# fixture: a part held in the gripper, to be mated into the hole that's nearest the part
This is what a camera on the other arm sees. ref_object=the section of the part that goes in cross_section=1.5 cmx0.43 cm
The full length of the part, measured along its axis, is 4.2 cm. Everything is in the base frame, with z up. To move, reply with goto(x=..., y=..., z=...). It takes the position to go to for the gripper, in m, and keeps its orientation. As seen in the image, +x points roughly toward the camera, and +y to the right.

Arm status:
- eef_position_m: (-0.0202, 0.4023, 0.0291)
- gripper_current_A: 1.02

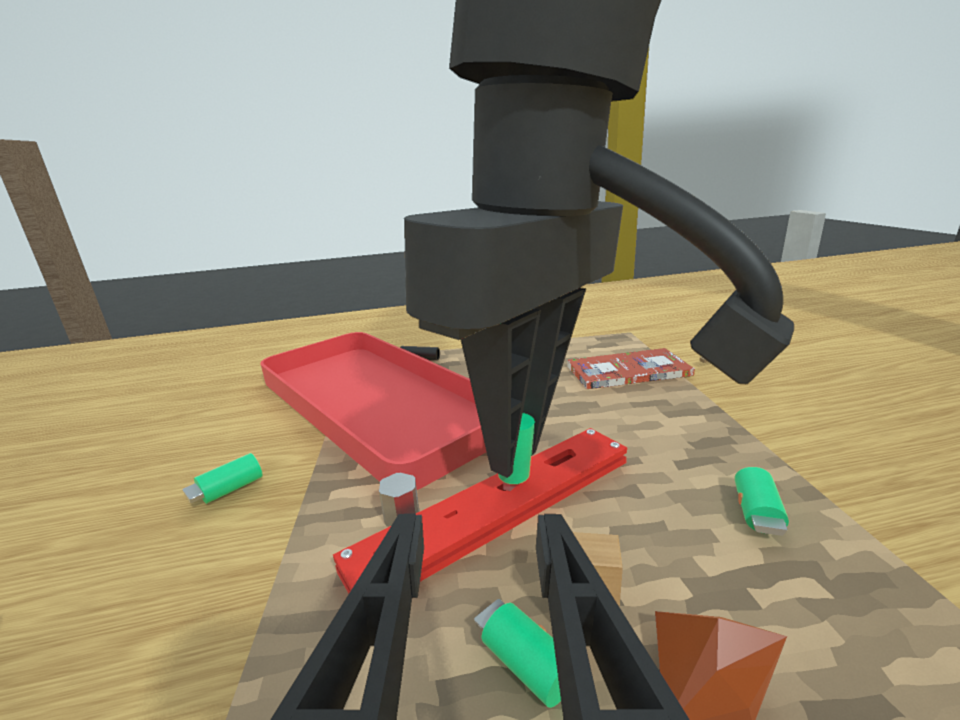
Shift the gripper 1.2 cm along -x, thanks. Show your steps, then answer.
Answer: Now at (-0.0202, 0.4023, 0.0291)
Move by (-0.0120, 0.0000, 0.0000)
x: -0.0202 - 0.0120 = -0.0322
y: 0.4023 + 0.0000 = 0.4023
z: 0.0291 + 0.0000 = 0.0291
Final answer: goto(x=-0.0322, y=0.4023, z=0.0291)
